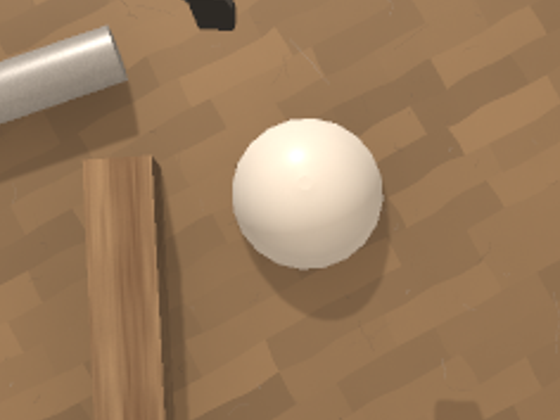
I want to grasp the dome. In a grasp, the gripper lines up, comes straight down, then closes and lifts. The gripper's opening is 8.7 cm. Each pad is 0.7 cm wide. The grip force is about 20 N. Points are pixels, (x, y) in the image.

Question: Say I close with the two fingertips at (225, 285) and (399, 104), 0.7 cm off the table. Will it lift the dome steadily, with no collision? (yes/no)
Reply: yes
